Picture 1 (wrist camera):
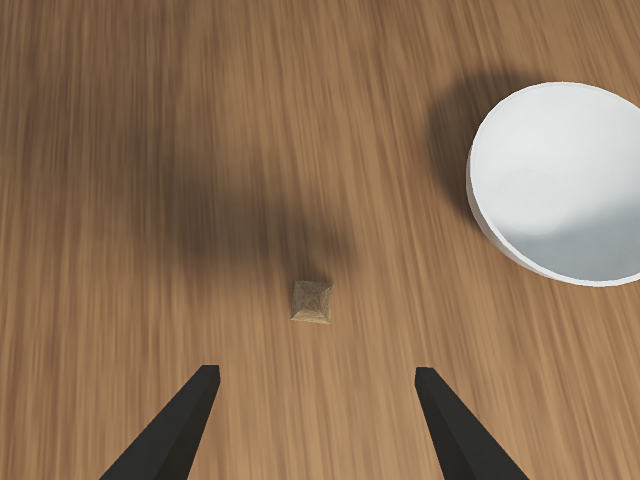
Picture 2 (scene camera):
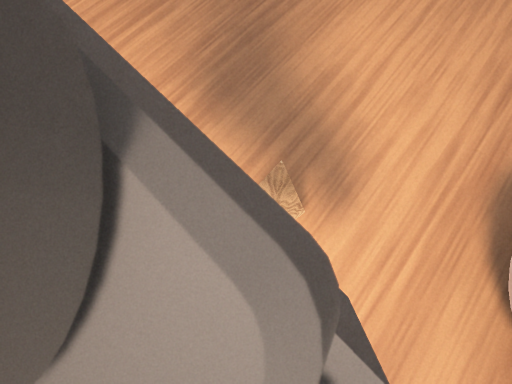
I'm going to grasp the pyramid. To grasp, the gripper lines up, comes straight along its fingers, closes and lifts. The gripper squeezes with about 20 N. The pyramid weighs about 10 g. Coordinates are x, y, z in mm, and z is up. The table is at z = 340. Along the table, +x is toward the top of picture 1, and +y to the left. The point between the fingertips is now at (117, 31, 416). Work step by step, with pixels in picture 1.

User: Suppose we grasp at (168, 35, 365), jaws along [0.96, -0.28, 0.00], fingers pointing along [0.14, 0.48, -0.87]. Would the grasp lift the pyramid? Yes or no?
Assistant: Open fingertips: (291, 345) and (330, 211)
Their height above the table: 25 mm
Way in: clear.
The fingers overlap it by 25 mm from their tips.
Width at the pads: 17 mm
Once gripped, the pads press on it about 15° from head-on.
Weight: about 10 g
Center of mass: (312, 301)
The pads can hold that.
Answer: Yes
